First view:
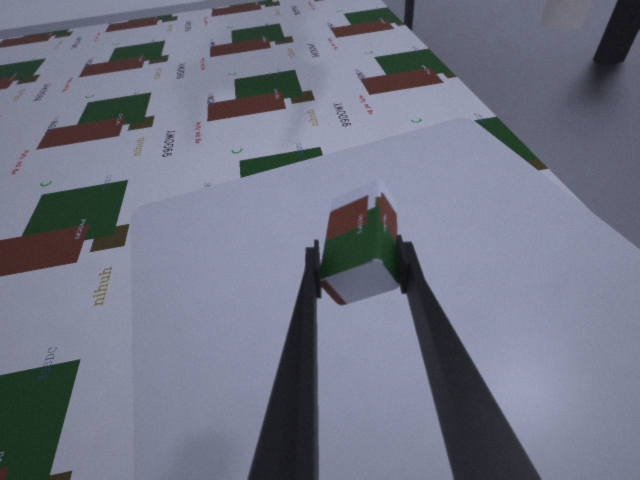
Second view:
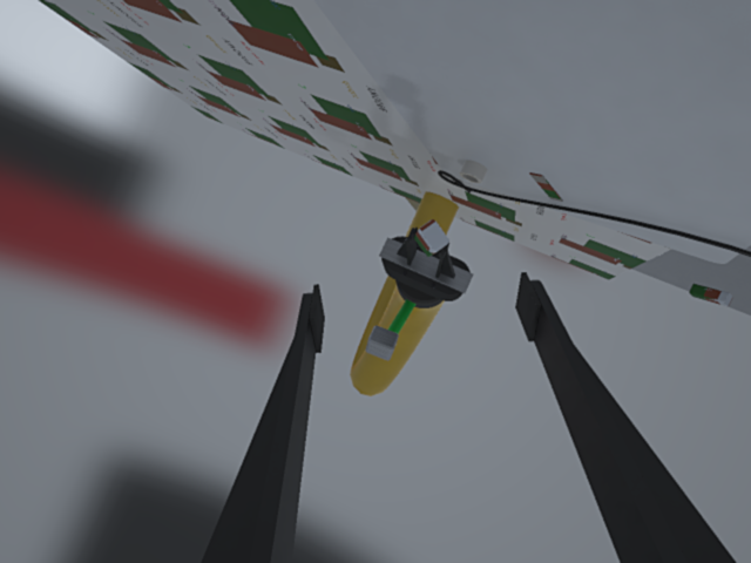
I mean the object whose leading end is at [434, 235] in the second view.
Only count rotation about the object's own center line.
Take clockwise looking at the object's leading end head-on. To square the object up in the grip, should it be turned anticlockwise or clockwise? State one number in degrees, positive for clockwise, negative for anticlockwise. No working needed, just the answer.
-30.1
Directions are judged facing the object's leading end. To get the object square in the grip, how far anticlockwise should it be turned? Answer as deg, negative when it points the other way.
30.1
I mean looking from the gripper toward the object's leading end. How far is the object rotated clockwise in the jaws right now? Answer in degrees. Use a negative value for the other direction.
-30.1
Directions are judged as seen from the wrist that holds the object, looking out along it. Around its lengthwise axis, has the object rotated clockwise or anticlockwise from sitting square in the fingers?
Anticlockwise
